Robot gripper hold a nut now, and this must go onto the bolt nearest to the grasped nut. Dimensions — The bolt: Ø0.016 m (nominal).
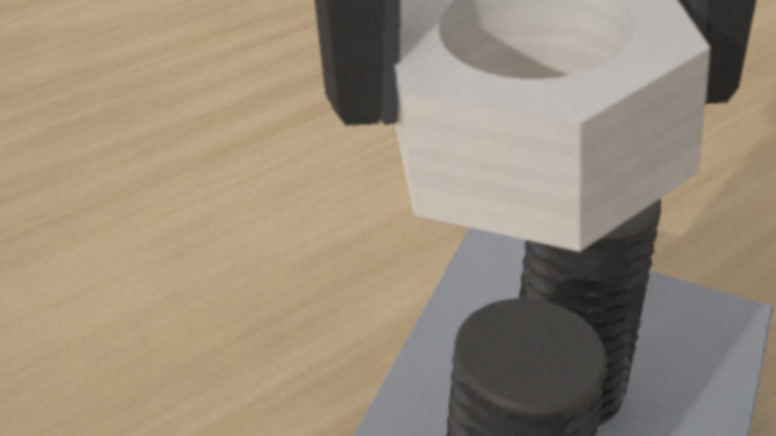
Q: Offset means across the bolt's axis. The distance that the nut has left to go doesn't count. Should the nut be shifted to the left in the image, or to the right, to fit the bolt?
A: It should be shifted to the right.
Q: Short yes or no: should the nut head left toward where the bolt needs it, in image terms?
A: No
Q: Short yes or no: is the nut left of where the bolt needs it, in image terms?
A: Yes
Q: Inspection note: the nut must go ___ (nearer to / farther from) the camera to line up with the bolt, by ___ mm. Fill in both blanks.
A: Nearer to, 4 mm
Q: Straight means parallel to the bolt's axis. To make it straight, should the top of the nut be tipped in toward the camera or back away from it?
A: It should be tipped 3 degrees back away from the camera.
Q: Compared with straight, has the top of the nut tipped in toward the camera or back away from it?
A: It has tipped 3 degrees in toward the camera.
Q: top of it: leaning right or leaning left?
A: left
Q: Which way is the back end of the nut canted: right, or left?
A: It's canted left.
